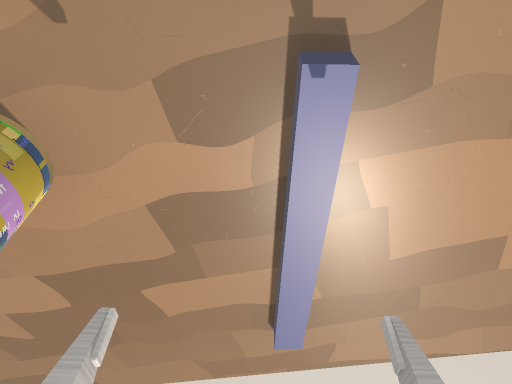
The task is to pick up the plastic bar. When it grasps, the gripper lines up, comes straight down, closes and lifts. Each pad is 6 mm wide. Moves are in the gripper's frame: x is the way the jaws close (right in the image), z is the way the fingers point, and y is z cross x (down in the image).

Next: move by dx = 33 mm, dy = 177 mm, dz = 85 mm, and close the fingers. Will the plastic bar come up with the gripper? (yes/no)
yes

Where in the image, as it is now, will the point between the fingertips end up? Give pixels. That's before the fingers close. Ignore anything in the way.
(285, 338)

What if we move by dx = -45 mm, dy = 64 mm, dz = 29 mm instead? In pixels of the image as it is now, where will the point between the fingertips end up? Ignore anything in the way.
(170, 328)

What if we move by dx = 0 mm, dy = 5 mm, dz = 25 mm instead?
(251, 270)

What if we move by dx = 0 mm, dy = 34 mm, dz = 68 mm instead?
(252, 243)

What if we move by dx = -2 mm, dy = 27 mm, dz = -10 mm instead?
(243, 373)

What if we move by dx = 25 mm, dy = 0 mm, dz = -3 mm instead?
(317, 323)

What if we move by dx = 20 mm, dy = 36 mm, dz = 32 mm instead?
(288, 298)
